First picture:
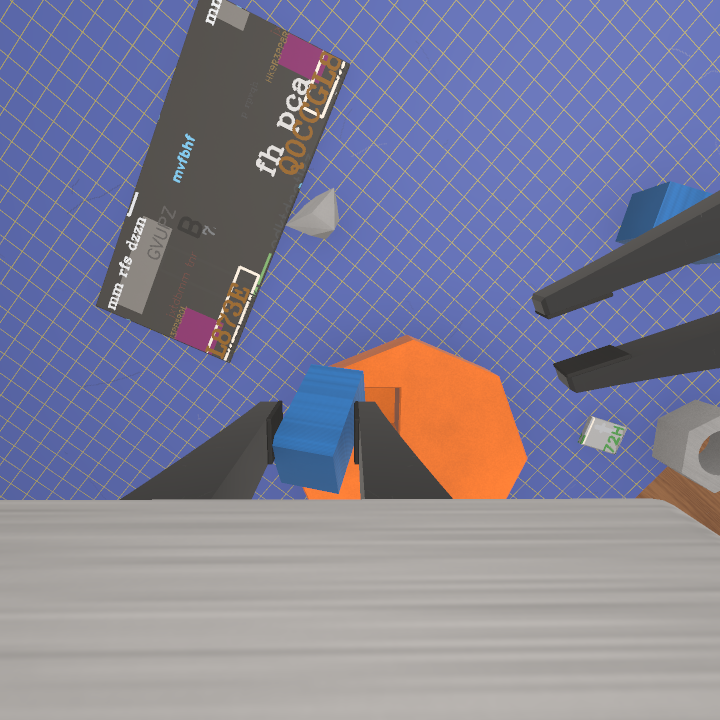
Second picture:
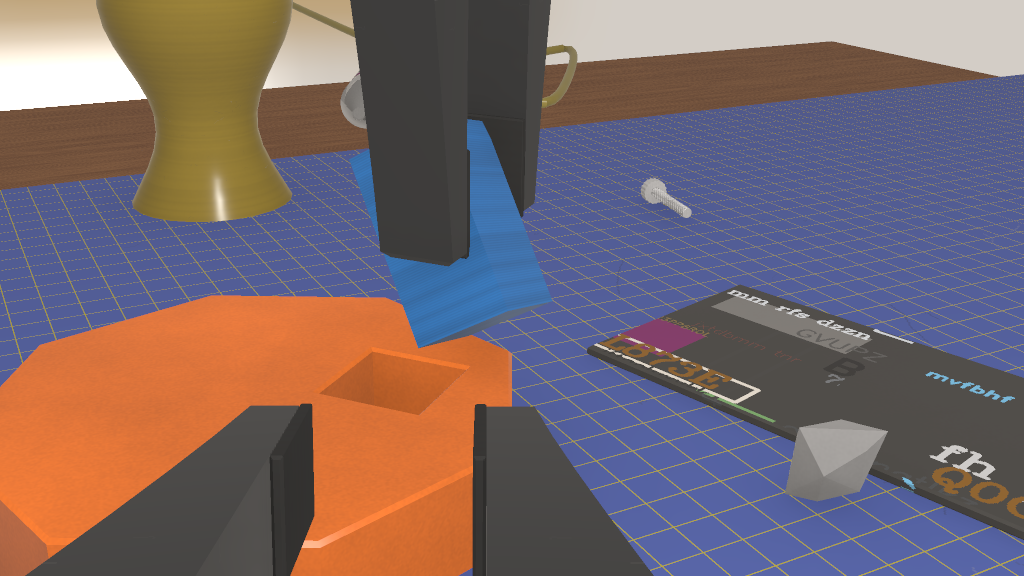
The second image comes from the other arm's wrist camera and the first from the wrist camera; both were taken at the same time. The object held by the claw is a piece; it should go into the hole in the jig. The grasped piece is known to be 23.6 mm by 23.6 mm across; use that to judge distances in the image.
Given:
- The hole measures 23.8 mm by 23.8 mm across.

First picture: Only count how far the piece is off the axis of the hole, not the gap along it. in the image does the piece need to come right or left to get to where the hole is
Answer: right

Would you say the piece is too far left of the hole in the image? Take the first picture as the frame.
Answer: Yes

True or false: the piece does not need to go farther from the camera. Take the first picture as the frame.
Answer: False

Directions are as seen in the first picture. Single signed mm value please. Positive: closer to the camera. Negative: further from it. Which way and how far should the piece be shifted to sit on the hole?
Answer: -16

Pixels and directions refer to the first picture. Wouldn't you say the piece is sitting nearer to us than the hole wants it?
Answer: Yes

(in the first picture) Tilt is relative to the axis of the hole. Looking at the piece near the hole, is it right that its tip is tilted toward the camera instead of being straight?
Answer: Yes

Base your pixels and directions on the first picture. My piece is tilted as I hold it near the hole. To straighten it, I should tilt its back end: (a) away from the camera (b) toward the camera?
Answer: b

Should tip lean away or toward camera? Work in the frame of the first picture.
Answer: away

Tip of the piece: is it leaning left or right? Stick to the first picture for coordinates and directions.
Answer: Right.

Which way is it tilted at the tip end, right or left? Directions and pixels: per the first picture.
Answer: right

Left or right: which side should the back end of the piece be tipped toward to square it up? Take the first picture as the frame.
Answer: Right
